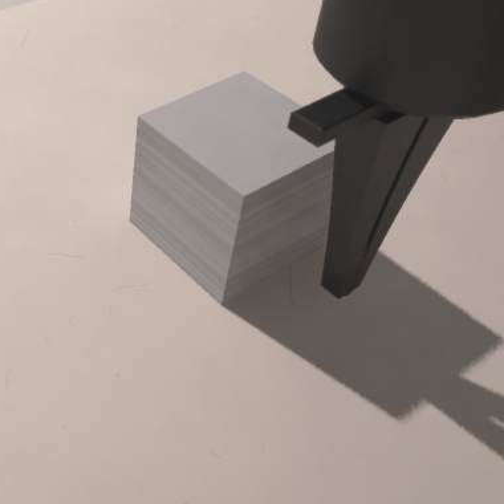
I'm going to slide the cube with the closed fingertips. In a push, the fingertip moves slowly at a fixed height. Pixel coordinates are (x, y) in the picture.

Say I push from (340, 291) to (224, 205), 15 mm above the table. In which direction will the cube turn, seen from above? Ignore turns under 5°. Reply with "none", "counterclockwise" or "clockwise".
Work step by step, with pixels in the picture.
In the picture, it goes mostly left.
The center of mass is at (233, 183). Projected to the push's height, it's at (228, 208).
The push's line passes through the center of mass.
Pushing left, through the center of mass, slides it with almost no turn.
Answer: none
